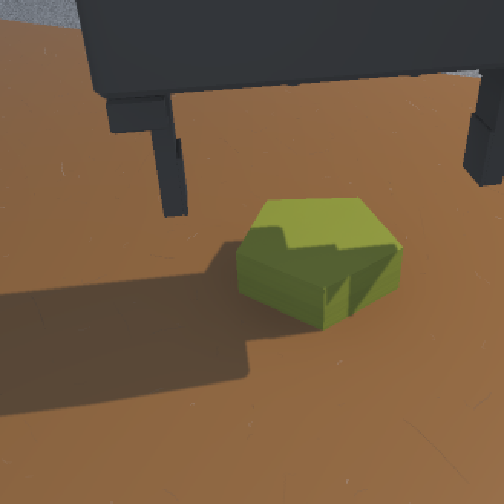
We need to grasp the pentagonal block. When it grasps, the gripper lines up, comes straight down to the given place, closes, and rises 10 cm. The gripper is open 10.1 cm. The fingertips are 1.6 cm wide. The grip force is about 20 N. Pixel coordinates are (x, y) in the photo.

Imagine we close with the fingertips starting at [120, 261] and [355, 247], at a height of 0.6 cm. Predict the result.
A finger hits the pentagonal block on the way in.
